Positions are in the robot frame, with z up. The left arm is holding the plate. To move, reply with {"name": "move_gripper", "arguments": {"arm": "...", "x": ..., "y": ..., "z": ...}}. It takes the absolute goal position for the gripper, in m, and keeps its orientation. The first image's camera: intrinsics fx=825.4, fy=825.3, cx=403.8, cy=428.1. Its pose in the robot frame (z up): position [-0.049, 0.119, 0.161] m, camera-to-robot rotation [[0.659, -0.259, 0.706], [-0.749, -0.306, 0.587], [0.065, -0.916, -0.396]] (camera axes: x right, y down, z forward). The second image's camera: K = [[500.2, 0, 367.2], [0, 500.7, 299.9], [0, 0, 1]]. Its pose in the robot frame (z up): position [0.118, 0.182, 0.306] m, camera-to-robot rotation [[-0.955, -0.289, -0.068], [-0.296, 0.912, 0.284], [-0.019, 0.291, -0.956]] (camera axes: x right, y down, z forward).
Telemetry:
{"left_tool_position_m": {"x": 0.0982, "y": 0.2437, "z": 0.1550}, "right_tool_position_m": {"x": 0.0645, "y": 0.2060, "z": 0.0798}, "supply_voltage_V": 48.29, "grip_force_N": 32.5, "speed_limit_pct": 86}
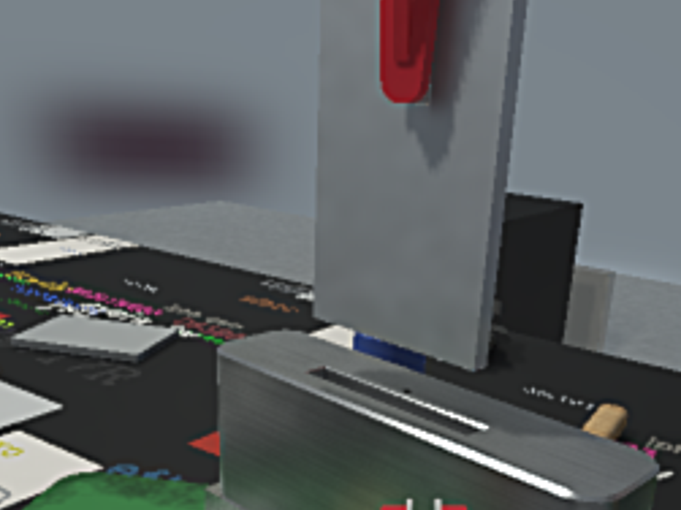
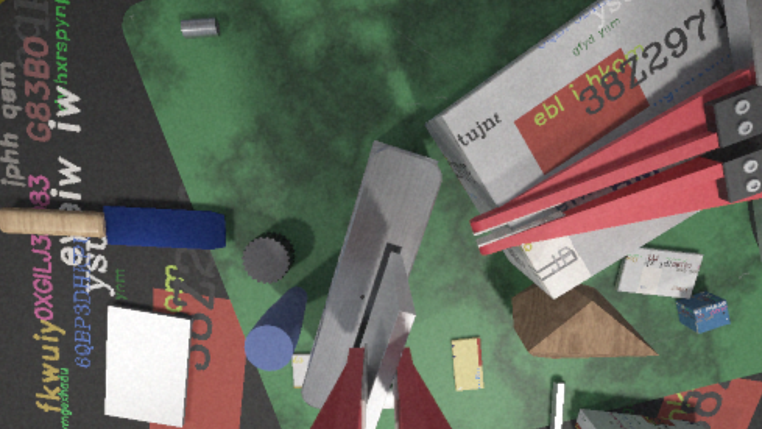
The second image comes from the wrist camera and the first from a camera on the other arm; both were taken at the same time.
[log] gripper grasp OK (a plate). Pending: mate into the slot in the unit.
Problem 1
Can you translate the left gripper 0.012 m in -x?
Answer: {"name": "move_gripper", "arguments": {"arm": "left", "x": 0.0862, "y": 0.2437, "z": 0.1550}}
